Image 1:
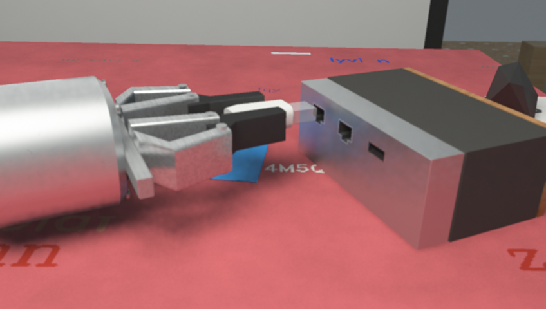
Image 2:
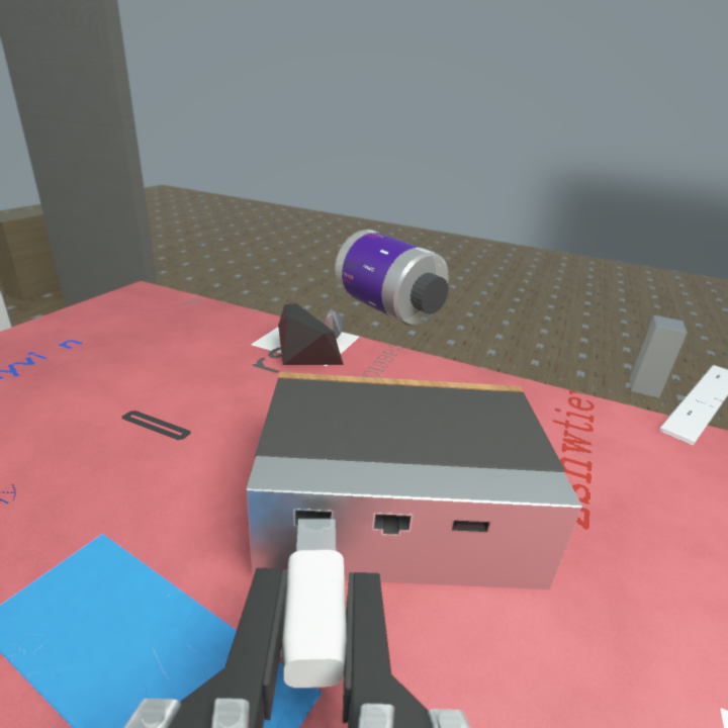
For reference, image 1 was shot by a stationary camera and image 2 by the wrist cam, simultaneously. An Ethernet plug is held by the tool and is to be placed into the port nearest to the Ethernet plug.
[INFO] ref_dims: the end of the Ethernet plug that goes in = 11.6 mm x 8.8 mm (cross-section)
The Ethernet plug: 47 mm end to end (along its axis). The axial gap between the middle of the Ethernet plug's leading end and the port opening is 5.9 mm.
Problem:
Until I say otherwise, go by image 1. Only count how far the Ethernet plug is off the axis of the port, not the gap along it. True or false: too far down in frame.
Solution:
False
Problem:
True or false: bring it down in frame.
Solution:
True
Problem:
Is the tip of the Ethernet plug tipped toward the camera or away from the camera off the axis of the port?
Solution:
Away
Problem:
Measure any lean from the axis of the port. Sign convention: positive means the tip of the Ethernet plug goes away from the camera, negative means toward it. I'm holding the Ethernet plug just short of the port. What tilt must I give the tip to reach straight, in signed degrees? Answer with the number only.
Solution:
-5
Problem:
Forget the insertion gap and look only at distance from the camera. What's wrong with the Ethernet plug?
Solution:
Too close to the camera.
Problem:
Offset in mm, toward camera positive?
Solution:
2.5 mm
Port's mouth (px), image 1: (318, 113)
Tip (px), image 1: (310, 110)
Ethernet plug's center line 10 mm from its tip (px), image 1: (294, 112)
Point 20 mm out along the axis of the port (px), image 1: (285, 117)
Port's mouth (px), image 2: (313, 518)
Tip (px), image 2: (316, 526)
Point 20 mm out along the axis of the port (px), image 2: (307, 569)
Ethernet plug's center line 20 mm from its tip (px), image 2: (315, 578)
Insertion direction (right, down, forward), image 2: [0.00, -0.48, 0.88]
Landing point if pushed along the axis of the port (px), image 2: (318, 512)
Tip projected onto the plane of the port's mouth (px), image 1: (320, 109)
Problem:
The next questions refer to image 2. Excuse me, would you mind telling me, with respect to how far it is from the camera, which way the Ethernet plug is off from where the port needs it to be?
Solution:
Too near the camera
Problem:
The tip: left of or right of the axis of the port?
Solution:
Right
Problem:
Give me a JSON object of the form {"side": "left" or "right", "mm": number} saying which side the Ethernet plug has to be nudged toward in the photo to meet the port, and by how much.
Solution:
{"side": "left", "mm": 1.4}
